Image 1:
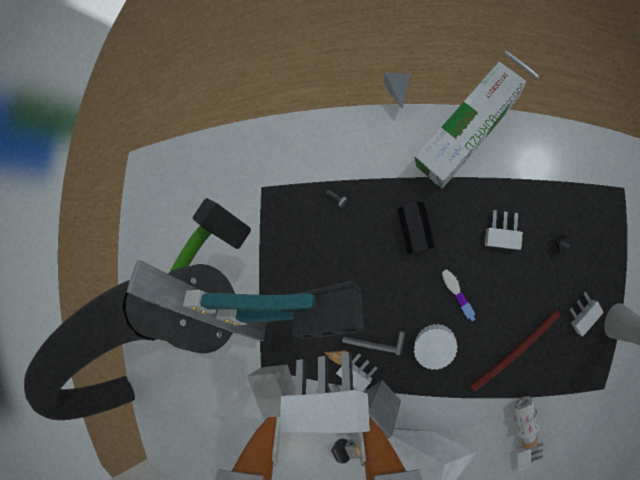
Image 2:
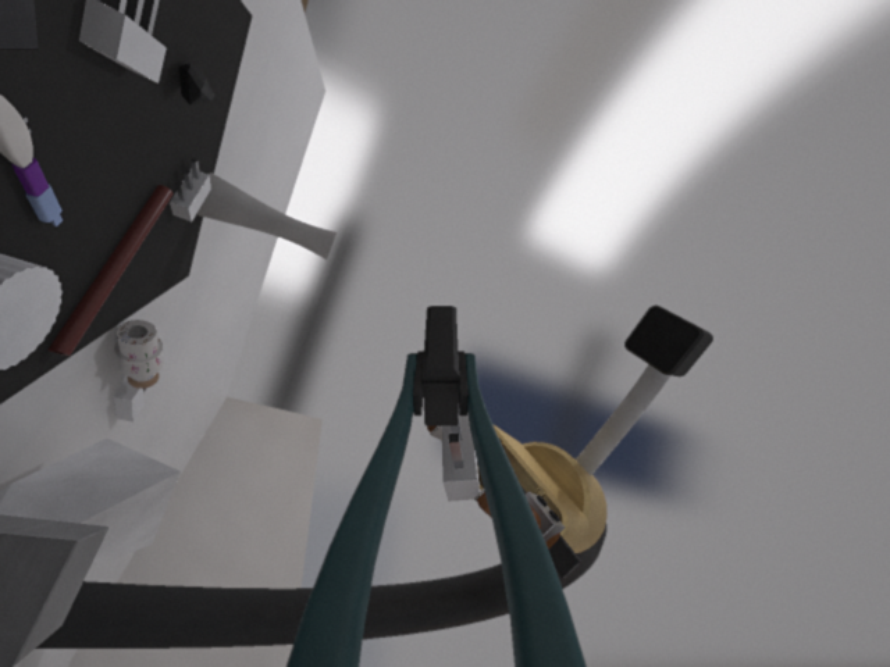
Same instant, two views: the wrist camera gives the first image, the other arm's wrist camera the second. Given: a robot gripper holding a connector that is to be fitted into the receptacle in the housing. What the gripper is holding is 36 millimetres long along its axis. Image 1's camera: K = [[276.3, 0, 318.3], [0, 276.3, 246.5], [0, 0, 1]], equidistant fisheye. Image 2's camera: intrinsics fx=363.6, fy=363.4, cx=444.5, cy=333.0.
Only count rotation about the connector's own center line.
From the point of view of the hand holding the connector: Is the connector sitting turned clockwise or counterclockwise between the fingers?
counterclockwise

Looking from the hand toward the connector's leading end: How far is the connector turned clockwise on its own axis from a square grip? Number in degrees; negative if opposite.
-30

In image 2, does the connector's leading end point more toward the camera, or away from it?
toward
